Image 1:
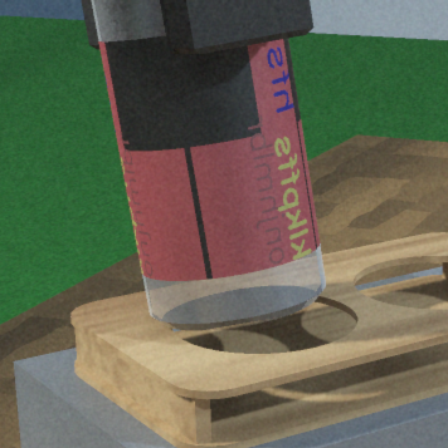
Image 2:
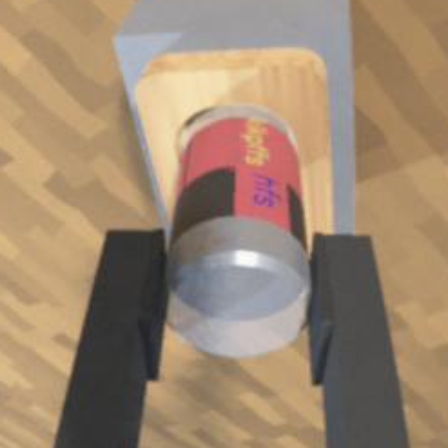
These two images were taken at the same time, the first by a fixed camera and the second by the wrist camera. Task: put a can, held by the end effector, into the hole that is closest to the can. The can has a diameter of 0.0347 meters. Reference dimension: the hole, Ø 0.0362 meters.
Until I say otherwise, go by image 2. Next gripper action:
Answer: Tilt the can's back end 6 deg left and 6 deg away from the camera, pivoting on its leading end. Shift the can 2.4 mm left and 4.4 mm away from the camera. Then slide it straight in.
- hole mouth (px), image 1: [265, 320]
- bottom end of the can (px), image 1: [239, 307]
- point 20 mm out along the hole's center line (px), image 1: [262, 222]
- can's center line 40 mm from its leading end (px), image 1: [205, 104]
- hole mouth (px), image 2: [231, 153]
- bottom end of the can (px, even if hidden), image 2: [240, 149]
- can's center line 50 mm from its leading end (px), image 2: [238, 259]
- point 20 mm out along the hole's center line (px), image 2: [221, 195]
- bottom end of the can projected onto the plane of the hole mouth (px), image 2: [241, 144]
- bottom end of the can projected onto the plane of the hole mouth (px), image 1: [240, 319]
